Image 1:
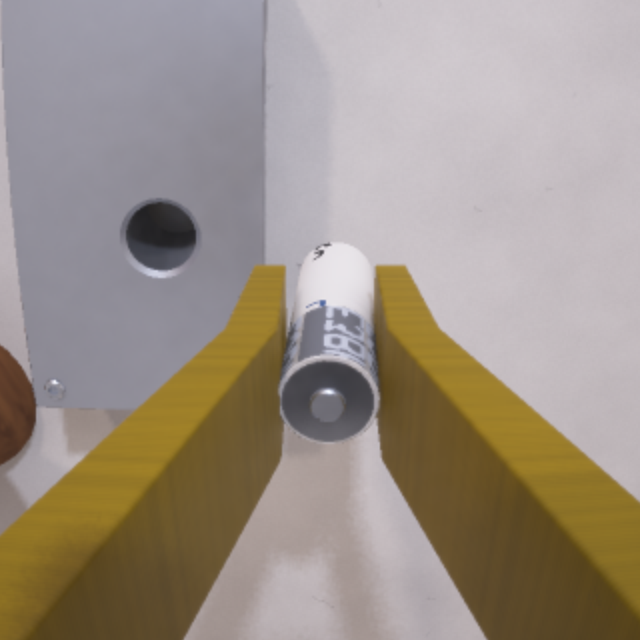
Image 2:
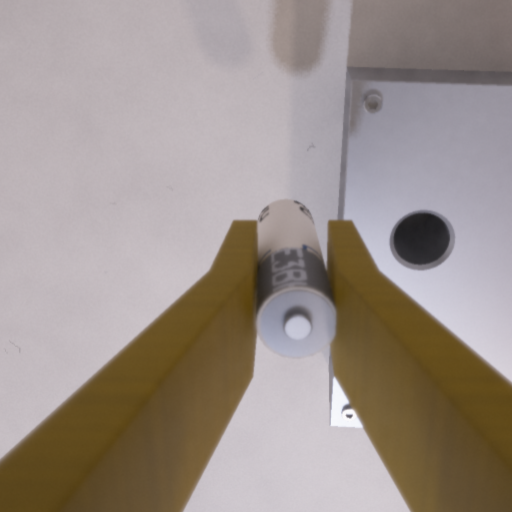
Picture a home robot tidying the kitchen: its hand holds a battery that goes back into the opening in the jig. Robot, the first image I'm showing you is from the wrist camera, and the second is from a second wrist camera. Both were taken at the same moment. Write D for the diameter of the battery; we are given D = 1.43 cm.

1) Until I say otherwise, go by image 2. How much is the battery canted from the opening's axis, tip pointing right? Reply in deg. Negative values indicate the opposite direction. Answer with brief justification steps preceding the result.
Tip at [285, 225]
50 mm back along its center line: [297, 324]
If it were straight, that would be at [268, 326]
The difference has a component of 28.6 px right
At about 5.74 px/mm, that's 28.6 / 5.74 = 5.0 mm
Its back end leans asin(5.0 / 50) = 6° that way, so its tip points left
Answer: -6

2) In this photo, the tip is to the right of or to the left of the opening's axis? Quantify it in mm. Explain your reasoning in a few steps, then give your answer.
Tip at [285, 225], opening at [422, 240]
Gap along the axis ≈ 7.7 mm
Pushed straight in, it lands at [287, 215]
Its miss has a component of 130.3 px left
Scale that way ≈ 3.83 px/mm
Offset = 130.3 / 3.83 = 34.0 mm
Answer: Left, 34.0 mm

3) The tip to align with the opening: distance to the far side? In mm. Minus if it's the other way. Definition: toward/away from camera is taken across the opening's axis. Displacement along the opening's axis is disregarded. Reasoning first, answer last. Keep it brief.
Image 2: tip at [285, 225], opening at [422, 240]
Image 1: tip at [336, 276], opening at [160, 238]
Let g be the gap along the axis, d the offset away from image 2's camera, and s the offset to the right in image 2
s ≈ -34.0 mm
In image 2 it looks -16.0 mm out along the axis: 0.4 g + 0.88 d + 0.24 s = -16.0
In image 1 it looks -8.3 mm out along the axis: 0.33 g - 0.74 d + 0.59 s = -8.3
Solving: g = 7.8 mm, d = -12.4 mm
Answer: 12.4

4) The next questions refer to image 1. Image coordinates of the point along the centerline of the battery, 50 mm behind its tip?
[327, 402]

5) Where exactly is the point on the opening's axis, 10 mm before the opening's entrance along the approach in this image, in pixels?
[152, 253]

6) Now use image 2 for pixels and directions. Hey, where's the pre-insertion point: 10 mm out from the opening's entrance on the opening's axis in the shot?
[428, 255]

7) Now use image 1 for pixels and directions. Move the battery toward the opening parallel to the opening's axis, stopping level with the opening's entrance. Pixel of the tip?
[333, 263]
